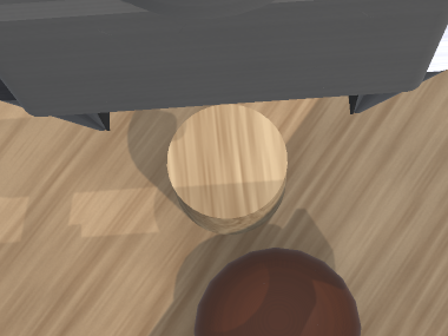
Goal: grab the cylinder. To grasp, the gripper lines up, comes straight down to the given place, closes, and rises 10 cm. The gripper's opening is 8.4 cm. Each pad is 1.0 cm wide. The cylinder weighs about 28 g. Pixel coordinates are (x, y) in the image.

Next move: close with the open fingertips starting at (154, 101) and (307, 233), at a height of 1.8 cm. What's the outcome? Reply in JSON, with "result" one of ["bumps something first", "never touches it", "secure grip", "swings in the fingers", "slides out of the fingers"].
{"result": "secure grip"}
